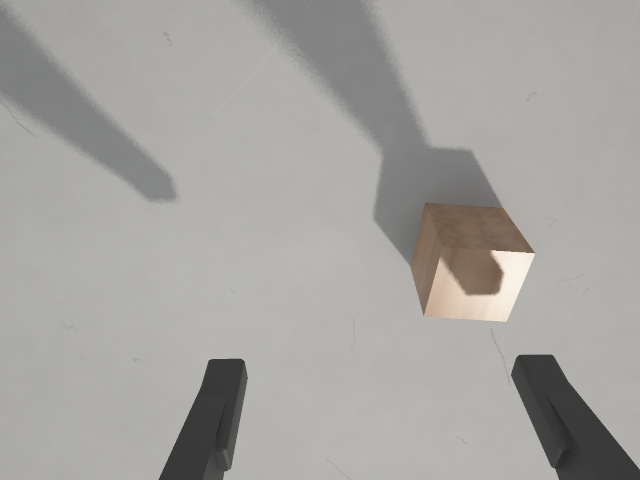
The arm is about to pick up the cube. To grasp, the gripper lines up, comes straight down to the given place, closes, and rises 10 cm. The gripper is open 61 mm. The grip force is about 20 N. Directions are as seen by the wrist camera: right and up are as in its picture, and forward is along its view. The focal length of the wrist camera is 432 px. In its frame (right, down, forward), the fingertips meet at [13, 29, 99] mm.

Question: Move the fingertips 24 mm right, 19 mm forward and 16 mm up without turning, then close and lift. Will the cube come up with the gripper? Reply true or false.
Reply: true

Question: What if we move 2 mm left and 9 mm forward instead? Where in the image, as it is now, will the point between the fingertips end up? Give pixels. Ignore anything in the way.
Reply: [364, 356]
